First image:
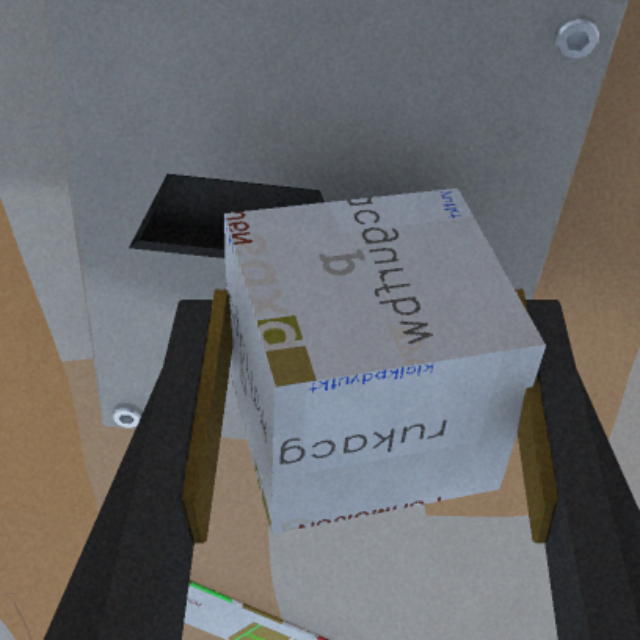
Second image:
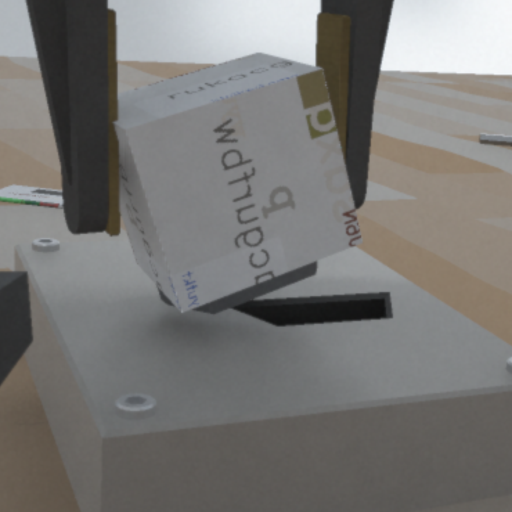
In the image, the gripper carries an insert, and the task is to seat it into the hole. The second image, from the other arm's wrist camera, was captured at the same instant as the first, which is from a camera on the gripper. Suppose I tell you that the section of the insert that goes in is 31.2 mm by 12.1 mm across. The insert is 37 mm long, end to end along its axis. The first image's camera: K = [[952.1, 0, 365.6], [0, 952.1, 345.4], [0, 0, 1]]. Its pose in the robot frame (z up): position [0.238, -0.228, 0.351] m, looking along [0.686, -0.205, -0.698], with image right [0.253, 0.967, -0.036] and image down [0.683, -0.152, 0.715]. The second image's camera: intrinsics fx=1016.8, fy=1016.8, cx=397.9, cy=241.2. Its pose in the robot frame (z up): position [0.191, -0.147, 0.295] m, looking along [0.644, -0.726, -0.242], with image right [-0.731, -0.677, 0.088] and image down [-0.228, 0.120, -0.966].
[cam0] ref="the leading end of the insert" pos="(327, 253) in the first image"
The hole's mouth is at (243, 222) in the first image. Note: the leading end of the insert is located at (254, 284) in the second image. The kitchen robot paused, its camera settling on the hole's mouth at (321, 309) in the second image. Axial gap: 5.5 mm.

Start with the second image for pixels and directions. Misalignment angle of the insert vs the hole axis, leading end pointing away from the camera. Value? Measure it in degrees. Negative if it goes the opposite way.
+7
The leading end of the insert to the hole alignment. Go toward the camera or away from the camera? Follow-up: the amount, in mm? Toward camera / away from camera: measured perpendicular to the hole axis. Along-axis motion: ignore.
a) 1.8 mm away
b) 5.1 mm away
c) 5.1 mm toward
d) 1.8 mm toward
b
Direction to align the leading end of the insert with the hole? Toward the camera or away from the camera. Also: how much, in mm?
5.1 mm away
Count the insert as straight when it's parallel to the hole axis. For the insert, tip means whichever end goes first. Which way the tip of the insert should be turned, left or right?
It should be turned to the left.
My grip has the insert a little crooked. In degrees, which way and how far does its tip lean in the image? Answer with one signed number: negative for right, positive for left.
-17°
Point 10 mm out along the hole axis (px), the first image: (234, 265)
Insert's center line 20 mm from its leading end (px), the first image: (363, 348)
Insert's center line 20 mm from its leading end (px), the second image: (225, 181)
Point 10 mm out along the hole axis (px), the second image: (324, 257)
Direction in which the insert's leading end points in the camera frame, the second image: [0.20, 0.91, 0.37]
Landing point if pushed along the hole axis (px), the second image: (253, 314)
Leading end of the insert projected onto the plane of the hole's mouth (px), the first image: (329, 230)
